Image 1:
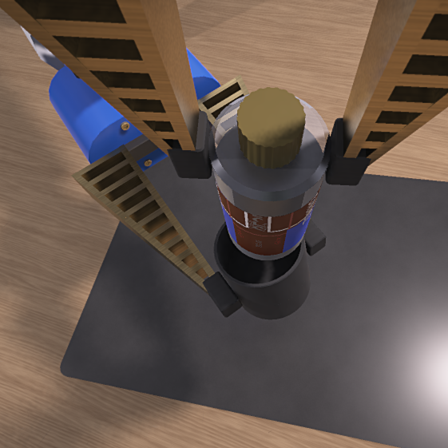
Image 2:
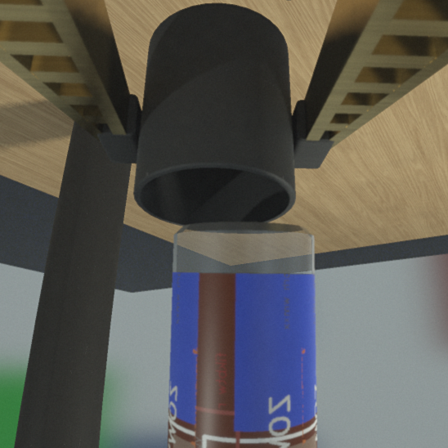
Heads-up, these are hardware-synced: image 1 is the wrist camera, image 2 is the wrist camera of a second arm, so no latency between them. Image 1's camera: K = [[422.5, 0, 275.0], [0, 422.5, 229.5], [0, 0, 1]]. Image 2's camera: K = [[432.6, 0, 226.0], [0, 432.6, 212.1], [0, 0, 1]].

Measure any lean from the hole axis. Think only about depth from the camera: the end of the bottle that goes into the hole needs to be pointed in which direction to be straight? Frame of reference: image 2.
Away from the camera
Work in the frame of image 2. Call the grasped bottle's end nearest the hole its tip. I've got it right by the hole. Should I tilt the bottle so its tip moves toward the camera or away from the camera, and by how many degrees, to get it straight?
Tip away from the camera, 15°
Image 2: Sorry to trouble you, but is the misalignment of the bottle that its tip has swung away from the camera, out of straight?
No
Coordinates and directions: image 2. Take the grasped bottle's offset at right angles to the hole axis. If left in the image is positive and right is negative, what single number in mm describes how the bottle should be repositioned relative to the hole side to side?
+7 mm
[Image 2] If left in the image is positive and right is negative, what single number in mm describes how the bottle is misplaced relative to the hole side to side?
-7 mm
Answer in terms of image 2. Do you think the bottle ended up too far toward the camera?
Yes
